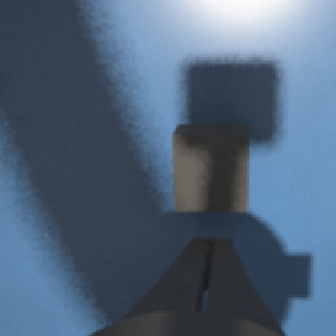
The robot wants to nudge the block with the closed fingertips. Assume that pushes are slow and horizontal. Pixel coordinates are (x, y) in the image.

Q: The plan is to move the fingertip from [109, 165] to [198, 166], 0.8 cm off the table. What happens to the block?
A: It slides along with almost no turn.

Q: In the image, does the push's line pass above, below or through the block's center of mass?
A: Through it

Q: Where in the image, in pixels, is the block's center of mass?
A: [212, 166]

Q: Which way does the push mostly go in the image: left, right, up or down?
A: right
